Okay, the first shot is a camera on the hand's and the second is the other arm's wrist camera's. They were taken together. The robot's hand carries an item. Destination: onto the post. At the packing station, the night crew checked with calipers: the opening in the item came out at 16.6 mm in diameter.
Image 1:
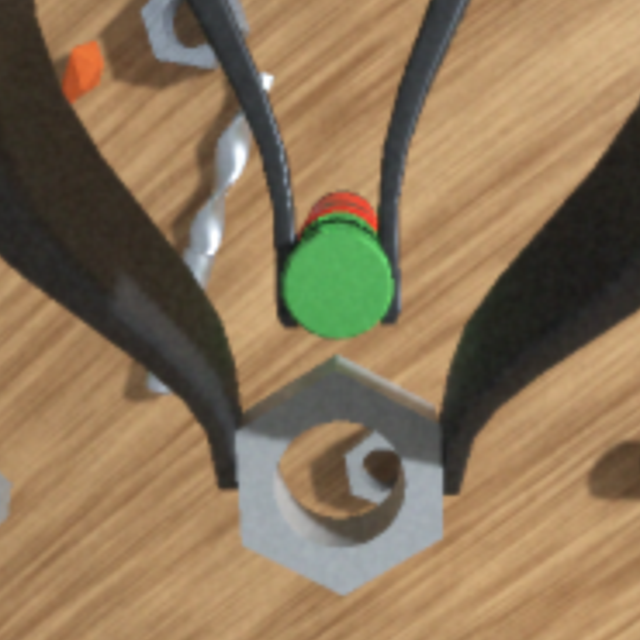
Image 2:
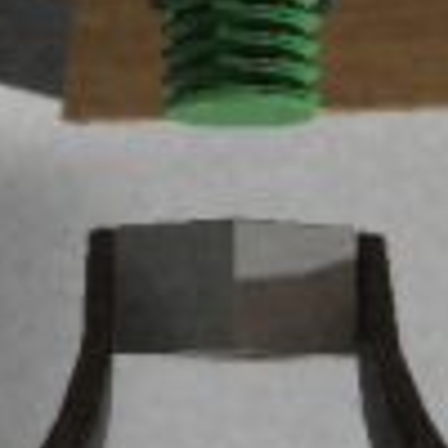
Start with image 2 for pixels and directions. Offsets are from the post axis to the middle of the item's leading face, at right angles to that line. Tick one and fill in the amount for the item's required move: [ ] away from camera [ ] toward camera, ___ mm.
Toward camera, 22.8 mm
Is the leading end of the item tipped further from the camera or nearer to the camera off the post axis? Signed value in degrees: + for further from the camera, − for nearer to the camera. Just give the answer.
1
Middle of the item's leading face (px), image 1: (340, 459)
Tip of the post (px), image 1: (337, 286)
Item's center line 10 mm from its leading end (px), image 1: (340, 478)
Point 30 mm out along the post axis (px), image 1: (335, 316)
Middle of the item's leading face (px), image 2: (236, 234)
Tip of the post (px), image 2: (239, 116)
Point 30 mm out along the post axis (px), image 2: (236, 428)
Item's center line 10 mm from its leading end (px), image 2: (235, 324)
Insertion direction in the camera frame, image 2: [0.01, -0.99, 0.13]
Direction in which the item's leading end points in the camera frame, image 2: [0.01, -0.99, 0.15]
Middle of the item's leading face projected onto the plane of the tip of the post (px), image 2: (237, 151)
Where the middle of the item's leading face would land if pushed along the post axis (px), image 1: (340, 443)
